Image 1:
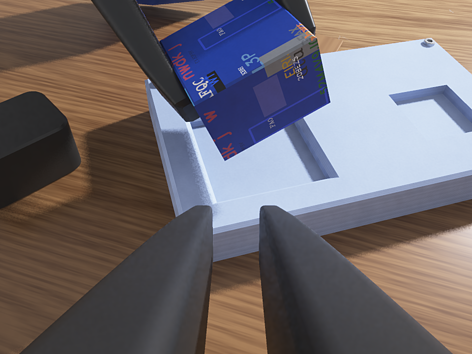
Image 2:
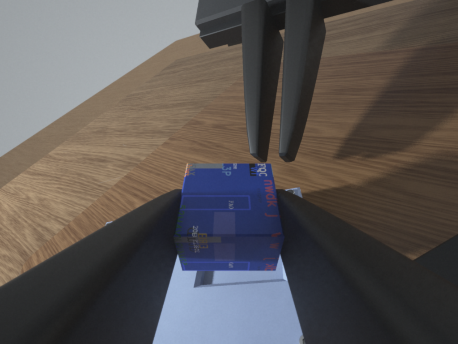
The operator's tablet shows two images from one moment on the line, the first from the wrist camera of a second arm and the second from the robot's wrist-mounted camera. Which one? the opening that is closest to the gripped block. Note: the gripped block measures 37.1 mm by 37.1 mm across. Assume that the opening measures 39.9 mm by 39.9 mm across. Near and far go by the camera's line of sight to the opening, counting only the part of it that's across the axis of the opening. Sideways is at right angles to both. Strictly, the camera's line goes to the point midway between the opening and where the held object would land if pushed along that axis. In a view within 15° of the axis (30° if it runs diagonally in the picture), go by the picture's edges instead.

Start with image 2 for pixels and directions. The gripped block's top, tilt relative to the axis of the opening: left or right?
right
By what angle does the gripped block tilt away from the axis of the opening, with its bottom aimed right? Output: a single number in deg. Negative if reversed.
-17
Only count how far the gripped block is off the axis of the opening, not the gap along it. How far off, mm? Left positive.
2.5 mm
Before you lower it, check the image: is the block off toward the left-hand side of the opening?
Yes
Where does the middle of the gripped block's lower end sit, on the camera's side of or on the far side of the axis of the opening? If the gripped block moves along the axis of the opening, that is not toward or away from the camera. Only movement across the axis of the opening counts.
camera's side
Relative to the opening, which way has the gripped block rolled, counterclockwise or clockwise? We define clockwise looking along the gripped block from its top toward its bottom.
counterclockwise
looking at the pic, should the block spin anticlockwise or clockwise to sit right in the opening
clockwise
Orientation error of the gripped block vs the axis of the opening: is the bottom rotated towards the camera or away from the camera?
away
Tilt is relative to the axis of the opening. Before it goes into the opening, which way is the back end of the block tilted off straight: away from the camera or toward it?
The back end is tilted 12° toward the camera.
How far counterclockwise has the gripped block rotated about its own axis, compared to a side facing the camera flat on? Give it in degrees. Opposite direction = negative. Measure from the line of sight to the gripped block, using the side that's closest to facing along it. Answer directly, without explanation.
0
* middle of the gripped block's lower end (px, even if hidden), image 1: [254, 100]
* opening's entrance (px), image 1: [256, 144]
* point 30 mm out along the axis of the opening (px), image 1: [263, 73]
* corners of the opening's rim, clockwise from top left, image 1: [189, 118], [288, 101], [331, 174], [216, 198]
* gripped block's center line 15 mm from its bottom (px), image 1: [240, 66]
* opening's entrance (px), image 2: [240, 241]
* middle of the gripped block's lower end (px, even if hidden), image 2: [228, 231]
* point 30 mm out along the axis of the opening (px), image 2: [218, 202]
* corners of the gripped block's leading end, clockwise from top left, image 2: [193, 201], [264, 201], [273, 270], [184, 270]
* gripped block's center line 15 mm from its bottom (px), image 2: [228, 211]
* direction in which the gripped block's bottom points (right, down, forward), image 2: [0.00, 0.73, 0.68]
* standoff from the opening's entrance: 15.9 mm
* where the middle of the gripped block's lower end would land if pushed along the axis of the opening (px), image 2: [240, 250]
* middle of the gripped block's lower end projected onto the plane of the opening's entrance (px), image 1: [251, 135]
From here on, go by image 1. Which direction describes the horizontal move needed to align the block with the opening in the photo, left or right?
Right
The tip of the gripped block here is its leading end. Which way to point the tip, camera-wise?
Toward the camera.
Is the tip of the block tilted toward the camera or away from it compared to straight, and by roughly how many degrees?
Away from the camera, 7°
